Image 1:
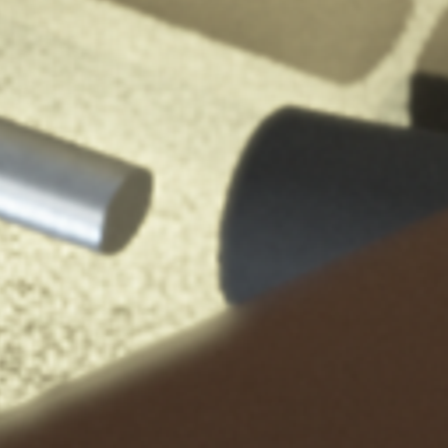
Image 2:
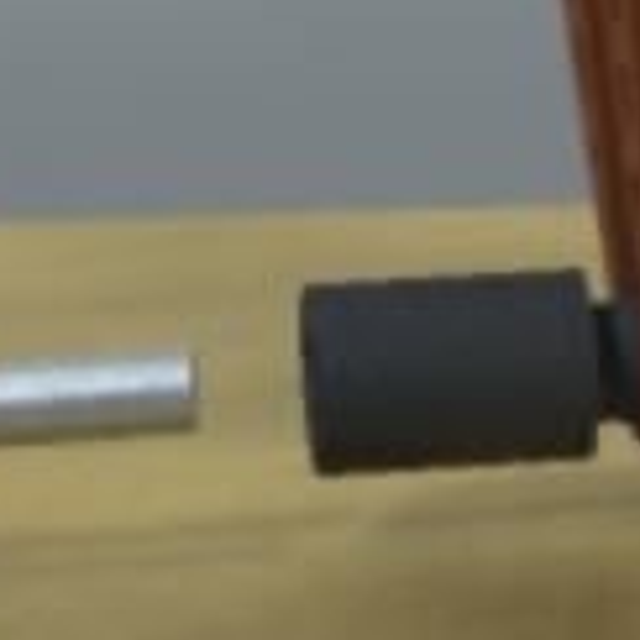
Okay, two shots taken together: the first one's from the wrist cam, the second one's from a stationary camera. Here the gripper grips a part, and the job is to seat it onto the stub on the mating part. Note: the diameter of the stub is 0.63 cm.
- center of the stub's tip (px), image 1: [127, 212]
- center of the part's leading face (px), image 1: [266, 211]
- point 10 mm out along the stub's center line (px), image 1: [280, 265]
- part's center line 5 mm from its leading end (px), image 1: [345, 226]
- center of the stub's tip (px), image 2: [194, 391]
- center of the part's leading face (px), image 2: [308, 381]
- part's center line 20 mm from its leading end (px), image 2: [573, 364]
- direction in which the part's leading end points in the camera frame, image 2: [-0.99, 0.08, -0.12]
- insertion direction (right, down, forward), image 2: [-1.00, 0.07, 0.04]
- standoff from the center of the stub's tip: 0.008 m
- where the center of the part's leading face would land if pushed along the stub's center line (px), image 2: [199, 390]
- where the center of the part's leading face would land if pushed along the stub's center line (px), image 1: [138, 166]
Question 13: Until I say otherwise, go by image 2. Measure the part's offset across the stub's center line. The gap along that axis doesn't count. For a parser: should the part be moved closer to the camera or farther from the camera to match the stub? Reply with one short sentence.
It should be moved closer to the camera.
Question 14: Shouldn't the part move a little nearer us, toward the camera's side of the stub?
Yes
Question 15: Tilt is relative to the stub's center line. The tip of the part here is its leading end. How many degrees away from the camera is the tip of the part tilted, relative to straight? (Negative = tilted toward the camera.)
-9°
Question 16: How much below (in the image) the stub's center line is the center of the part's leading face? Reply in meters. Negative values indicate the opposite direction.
0.000
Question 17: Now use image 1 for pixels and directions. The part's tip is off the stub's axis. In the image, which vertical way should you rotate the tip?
Up
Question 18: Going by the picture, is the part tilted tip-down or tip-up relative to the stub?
tip-down
